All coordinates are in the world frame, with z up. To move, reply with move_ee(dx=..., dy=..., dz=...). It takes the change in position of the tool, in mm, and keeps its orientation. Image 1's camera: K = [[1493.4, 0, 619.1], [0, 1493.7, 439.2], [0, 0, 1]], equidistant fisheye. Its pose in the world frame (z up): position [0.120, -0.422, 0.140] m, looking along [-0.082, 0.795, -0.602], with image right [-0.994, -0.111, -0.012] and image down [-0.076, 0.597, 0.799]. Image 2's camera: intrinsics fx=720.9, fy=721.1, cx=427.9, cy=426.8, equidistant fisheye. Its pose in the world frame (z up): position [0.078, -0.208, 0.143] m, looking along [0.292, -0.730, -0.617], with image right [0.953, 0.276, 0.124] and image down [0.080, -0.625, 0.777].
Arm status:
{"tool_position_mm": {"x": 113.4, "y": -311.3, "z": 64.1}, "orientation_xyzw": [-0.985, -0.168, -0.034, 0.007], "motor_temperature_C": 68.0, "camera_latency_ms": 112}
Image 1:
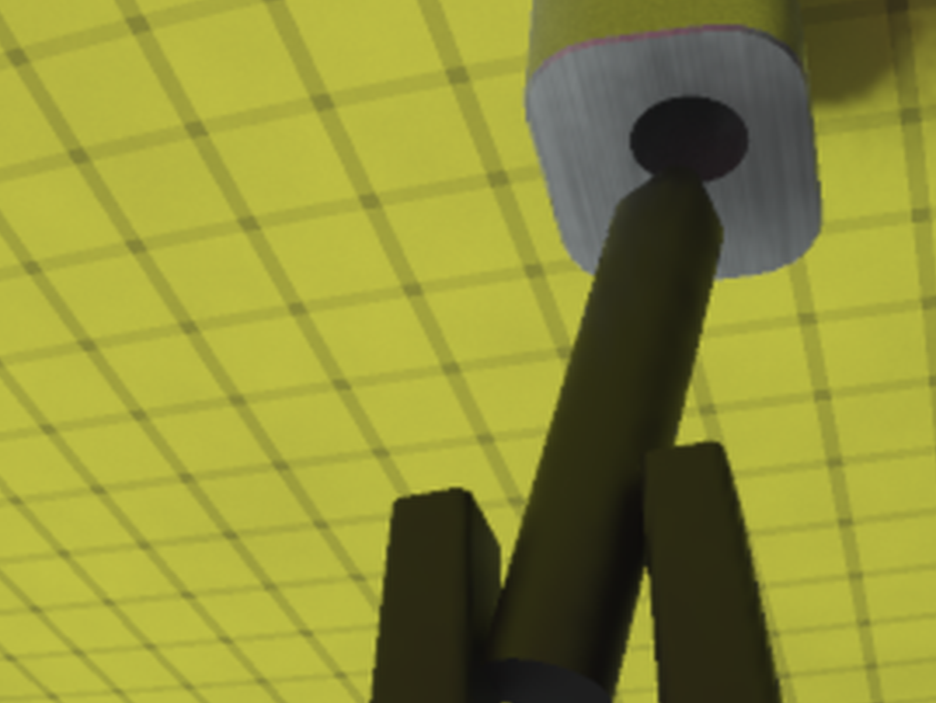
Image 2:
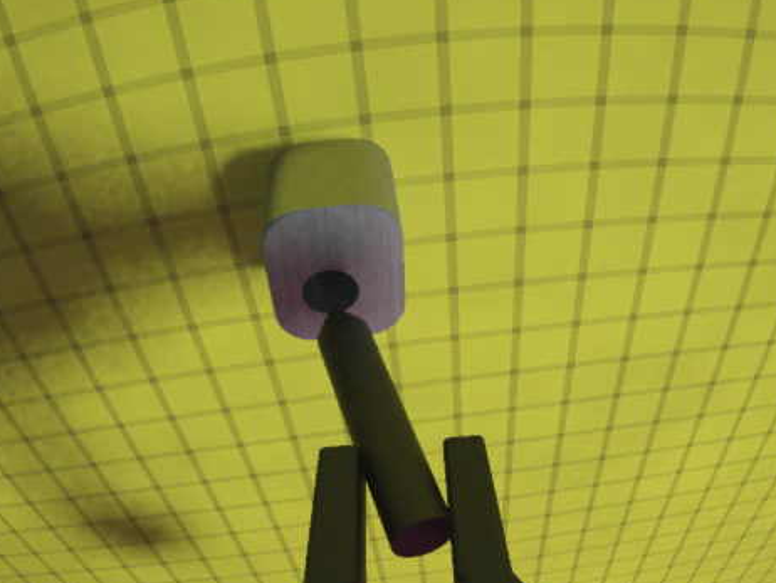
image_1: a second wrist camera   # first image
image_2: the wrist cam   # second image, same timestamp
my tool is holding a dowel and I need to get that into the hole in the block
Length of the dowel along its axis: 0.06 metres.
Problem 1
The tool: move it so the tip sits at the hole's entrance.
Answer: move_ee(dx=-1.1, dy=0.8, dz=-7.2)
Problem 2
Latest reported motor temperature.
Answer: 68.0 C
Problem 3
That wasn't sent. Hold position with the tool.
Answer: move_ee(dx=0.0, dy=0.0, dz=0.0)
